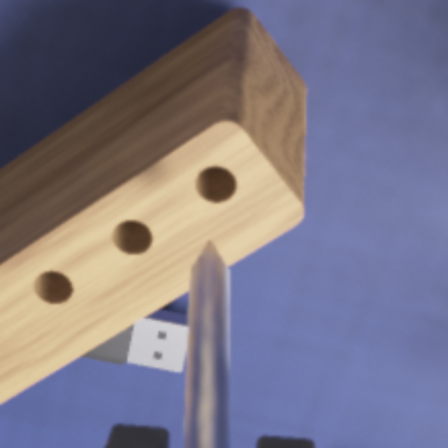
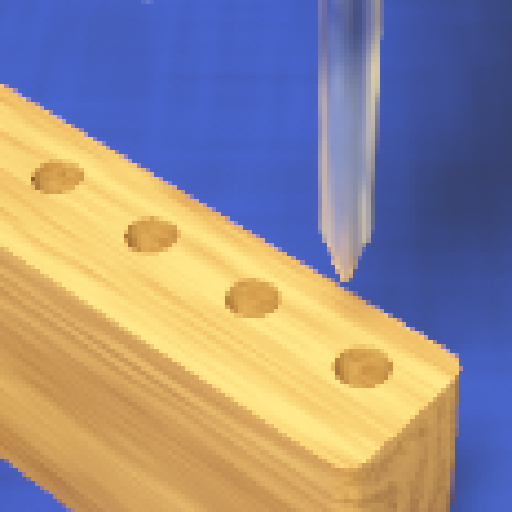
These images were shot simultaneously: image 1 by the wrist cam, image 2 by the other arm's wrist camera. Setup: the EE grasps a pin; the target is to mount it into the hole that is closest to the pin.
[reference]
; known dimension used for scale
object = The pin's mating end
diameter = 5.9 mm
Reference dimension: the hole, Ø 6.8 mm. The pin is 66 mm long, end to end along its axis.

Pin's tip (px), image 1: [210, 242]
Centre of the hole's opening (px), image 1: [216, 184]
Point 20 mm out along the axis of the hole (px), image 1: [207, 250]
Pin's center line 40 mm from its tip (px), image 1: [207, 402]
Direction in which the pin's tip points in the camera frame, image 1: [-0.01, -0.62, 0.79]
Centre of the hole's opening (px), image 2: [363, 367]
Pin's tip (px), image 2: [345, 280]
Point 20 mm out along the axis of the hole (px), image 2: [365, 239]
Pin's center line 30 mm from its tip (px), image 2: [349, 74]
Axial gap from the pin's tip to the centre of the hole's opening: 1.42 cm
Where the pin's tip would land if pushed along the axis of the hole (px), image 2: [344, 369]
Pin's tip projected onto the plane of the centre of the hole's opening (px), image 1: [215, 196]

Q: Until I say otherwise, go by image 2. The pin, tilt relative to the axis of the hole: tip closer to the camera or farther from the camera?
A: Farther

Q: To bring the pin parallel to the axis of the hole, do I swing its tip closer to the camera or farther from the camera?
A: Closer

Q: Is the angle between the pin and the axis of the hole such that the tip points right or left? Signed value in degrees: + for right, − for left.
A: -1

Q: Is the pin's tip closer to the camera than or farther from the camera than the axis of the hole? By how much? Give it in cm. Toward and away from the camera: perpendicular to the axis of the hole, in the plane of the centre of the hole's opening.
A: Closer, 0.05 cm

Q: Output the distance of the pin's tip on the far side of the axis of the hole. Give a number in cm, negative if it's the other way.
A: -0.05

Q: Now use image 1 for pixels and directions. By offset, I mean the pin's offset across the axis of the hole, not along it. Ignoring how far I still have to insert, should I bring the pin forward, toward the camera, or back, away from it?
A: I should bring it forward.

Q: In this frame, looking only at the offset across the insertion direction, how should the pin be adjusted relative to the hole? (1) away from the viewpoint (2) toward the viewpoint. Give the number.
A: 2
